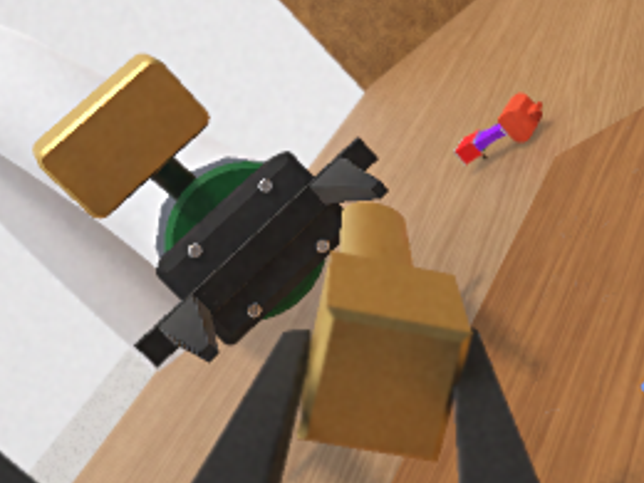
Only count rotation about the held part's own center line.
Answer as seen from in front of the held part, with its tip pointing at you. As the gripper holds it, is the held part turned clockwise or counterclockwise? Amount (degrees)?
Counterclockwise, 14.1°
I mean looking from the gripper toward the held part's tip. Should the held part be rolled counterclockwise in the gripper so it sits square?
Yes
